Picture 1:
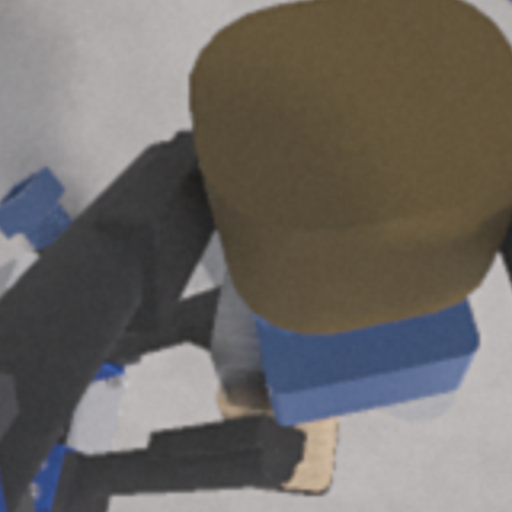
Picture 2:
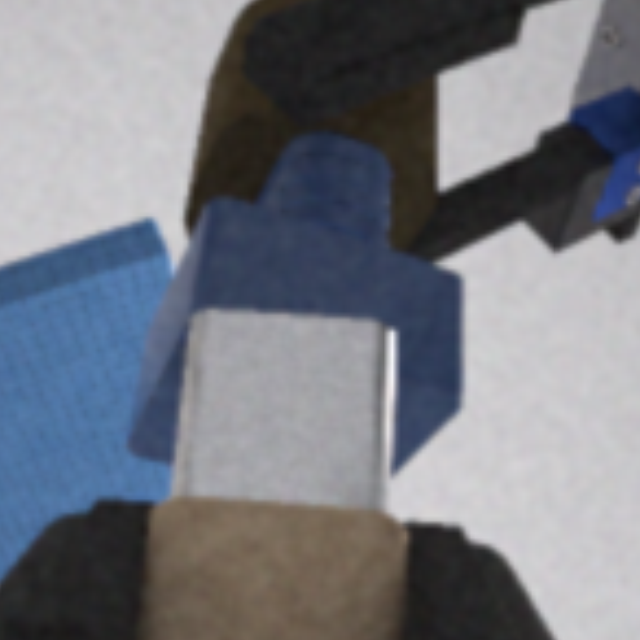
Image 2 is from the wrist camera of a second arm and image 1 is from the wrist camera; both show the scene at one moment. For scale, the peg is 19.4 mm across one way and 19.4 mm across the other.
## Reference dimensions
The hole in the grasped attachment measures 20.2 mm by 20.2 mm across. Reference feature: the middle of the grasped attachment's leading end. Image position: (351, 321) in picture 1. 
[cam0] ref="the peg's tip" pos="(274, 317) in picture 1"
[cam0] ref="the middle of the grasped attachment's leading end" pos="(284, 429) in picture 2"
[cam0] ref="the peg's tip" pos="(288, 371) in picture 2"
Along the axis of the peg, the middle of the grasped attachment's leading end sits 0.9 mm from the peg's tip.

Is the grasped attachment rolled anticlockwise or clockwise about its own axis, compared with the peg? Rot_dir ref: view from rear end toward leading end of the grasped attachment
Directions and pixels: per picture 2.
anticlockwise
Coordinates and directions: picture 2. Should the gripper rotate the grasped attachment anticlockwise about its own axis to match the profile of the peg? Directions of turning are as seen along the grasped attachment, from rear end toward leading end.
no
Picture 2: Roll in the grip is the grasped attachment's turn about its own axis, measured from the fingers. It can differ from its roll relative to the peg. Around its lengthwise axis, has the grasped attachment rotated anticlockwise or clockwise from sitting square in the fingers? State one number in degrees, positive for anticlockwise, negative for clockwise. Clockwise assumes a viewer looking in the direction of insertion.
16
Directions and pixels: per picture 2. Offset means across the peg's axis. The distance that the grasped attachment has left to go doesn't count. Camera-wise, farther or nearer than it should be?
Farther
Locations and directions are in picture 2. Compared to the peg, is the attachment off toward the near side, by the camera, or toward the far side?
Toward the far side, 12.8 mm.
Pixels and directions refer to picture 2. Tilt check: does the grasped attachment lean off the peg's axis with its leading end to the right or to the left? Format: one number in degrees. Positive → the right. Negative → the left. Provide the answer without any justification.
-2
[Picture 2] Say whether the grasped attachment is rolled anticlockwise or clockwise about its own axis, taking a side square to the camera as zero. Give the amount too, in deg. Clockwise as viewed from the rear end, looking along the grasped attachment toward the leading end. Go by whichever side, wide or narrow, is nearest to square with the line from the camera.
anticlockwise, 17 degrees
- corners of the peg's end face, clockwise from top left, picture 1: (226, 261), (338, 271), (325, 377), (207, 364)
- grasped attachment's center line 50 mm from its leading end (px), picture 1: (360, 146)
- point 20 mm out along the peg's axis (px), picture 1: (266, 258)
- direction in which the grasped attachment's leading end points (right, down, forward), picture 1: [0.12, 0.45, 0.88]
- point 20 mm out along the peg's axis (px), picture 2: (296, 226)
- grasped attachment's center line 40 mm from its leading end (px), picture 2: (310, 175)
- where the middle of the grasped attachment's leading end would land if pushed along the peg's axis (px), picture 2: (283, 435)
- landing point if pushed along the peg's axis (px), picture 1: (351, 324)
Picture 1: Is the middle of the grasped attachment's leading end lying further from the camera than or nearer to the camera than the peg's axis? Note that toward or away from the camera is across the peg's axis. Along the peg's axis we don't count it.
nearer
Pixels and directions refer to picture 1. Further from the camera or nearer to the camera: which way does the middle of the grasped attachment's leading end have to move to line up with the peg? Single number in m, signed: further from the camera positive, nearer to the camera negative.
0.0018
